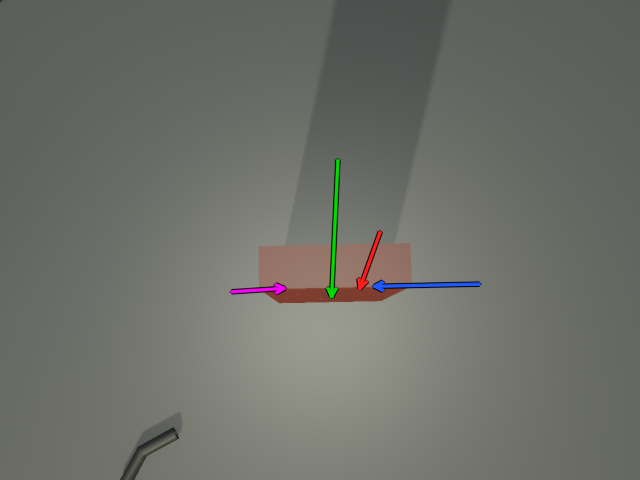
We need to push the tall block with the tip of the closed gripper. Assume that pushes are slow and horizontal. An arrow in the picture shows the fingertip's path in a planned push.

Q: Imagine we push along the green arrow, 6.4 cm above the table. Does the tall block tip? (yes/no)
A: yes
